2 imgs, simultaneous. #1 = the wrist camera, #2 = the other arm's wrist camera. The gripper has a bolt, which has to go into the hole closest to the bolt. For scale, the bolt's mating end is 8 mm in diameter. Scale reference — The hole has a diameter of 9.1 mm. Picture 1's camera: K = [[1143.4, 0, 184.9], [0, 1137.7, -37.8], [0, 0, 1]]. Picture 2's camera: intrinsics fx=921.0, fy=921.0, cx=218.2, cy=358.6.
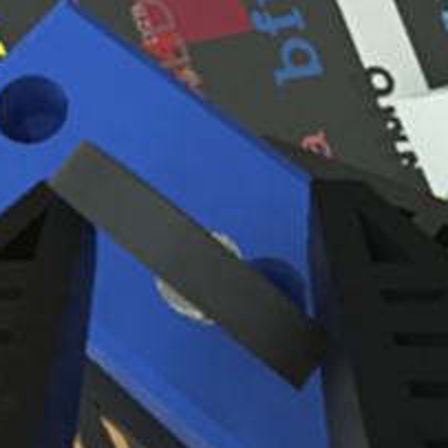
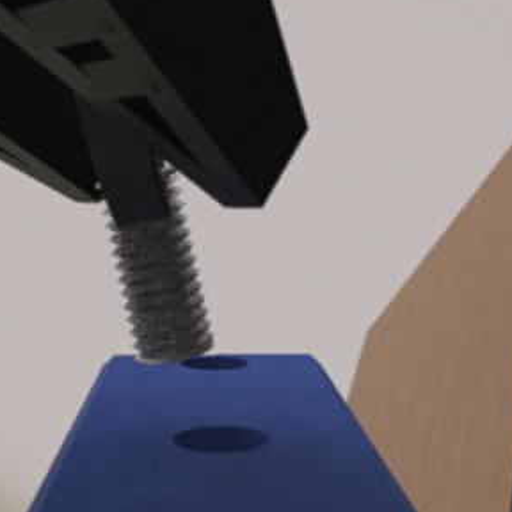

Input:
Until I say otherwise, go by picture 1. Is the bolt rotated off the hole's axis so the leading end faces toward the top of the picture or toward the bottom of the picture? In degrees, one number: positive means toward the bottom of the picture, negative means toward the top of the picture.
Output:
-11
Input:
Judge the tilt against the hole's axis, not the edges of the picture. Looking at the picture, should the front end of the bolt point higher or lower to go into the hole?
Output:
lower
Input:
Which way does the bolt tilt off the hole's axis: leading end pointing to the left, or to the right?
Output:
right
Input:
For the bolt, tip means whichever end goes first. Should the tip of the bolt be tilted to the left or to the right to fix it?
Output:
The tip should be tilted to the left.
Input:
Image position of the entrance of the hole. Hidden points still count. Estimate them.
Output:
(267, 297)
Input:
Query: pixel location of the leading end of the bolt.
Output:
(212, 284)
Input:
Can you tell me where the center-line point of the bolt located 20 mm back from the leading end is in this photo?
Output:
(195, 267)
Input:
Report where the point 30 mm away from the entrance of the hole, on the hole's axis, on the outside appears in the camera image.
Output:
(284, 209)
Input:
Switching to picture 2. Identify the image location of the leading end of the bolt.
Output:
(175, 353)
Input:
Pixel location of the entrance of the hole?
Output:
(221, 438)
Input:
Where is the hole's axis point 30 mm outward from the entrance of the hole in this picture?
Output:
(220, 104)
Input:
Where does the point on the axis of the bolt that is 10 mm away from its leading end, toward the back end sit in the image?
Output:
(153, 251)
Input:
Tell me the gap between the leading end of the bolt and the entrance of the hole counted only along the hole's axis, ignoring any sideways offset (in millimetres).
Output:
7.2
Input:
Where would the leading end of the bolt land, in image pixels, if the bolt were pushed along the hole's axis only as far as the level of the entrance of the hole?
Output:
(176, 426)
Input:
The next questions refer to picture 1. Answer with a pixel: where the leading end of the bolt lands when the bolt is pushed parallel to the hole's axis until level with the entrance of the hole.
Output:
(212, 302)
